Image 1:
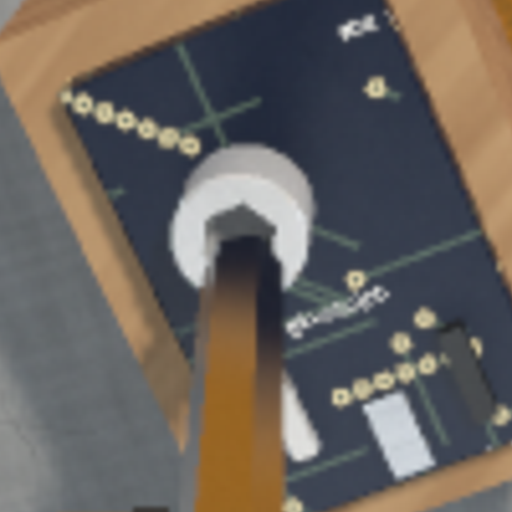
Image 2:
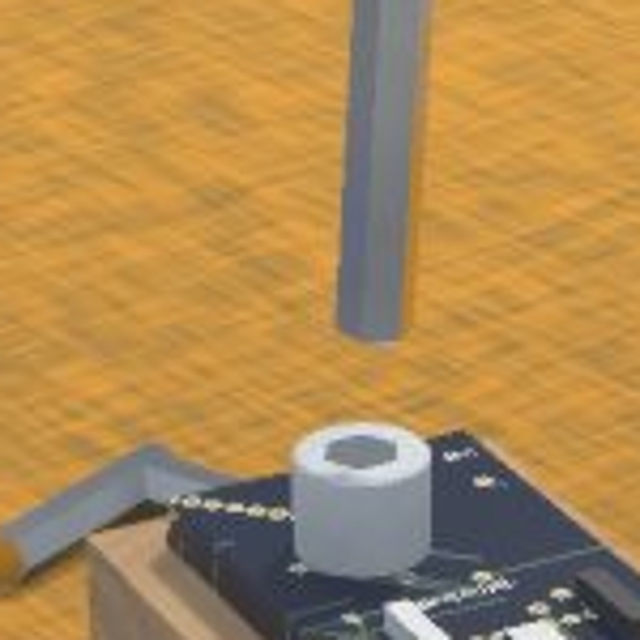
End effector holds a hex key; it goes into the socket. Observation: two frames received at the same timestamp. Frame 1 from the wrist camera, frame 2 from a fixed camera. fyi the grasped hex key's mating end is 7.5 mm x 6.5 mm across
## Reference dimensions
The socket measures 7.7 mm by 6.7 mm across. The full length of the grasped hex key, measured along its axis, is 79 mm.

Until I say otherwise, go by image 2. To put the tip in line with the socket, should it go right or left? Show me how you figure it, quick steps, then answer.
Tip at (373, 332), socket at (361, 451)
Gap along the axis ≈ 11.7 mm
Pushed straight in, it lands at (375, 444)
Its miss has a component of 14.1 px right
Scale that way ≈ 10.62 px/mm
Offset = 14.1 / 10.62 = 1.3 mm
=> left
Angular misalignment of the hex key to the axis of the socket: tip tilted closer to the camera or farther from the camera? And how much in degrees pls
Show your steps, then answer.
Tip at (373, 332)
20 mm back along its center line: (385, 132)
If it were straight, that would be at (370, 133)
The difference has a component of 1.6 px farther from the camera
At about 4.12 px/mm, that's 1.6 / 4.12 = 0.4 mm
Its tail end leans asin(0.4 / 20) = 1° that way, so its tip points closer to the camera
=> closer, 1°
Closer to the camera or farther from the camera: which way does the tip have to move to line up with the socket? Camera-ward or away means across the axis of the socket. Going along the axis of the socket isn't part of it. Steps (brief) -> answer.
Image 2: tip at (373, 332), socket at (361, 451)
Image 1: tip at (243, 269), socket at (239, 241)
Let g be the gap along the axis, d the offset away from image 2's camera, and s the offset to the right in image 2
s ≈ 1.3 mm
In image 2 it looks 11.1 mm out along the axis: 0.9 g + 0.44 d = 11.1
In image 1 it looks 2.3 mm out along the axis: 0.34 g - 0.92 d - 0.19 s = 2.3
Solving: g = 11.6 mm, d = 1.5 mm
=> closer
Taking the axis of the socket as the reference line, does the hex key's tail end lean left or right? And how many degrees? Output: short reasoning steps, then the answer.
Tip at (373, 332)
20 mm back along its center line: (385, 132)
If it were straight, that would be at (370, 133)
The difference has a component of 14.9 px right
At about 10.99 px/mm, that's 14.9 / 10.99 = 1.4 mm
Its tail end leans asin(1.4 / 20) = 4° that way, so its tip points left
=> right, 4°
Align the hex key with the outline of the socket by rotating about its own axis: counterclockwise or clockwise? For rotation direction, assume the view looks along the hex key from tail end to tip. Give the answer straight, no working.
counterclockwise
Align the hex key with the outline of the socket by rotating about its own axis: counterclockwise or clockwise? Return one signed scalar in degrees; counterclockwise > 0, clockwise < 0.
+16
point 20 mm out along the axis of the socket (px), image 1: (219, 315)
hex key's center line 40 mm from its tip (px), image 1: (234, 444)
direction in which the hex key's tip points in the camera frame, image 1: [-0.06, -0.42, 0.91]
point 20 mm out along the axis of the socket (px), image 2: (358, 257)
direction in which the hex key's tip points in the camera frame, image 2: [-0.02, 0.90, 0.44]
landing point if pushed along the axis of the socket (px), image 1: (253, 227)
